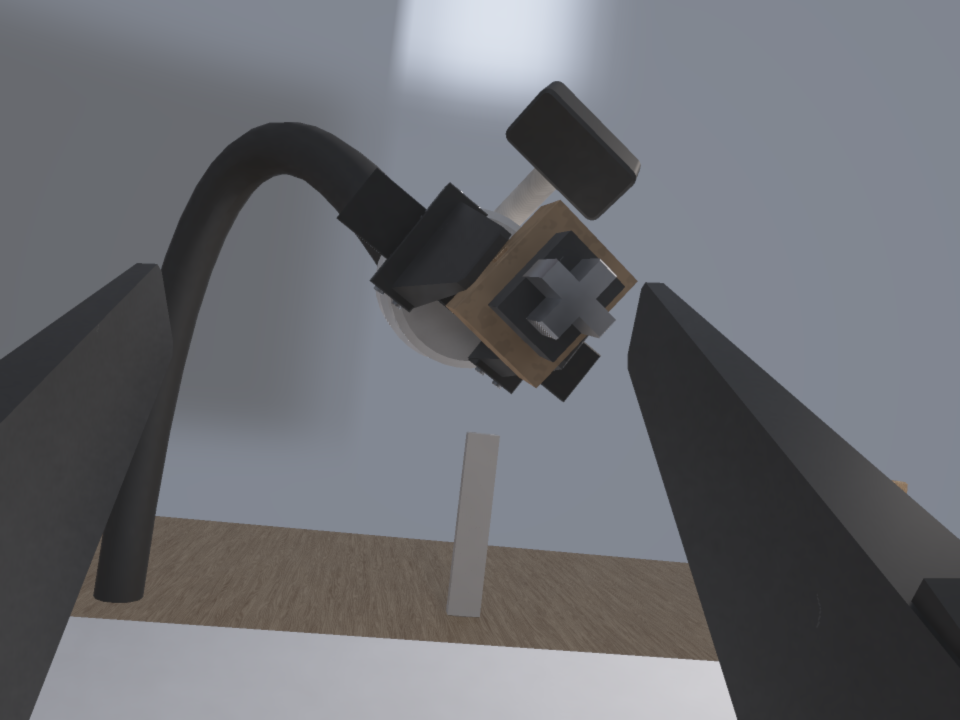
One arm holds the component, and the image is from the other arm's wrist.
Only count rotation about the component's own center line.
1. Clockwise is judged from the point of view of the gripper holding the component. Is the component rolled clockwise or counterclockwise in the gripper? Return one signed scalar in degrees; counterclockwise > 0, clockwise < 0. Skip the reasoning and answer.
5

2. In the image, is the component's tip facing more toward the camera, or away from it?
toward

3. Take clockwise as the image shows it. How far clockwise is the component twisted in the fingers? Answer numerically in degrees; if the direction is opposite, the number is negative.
5
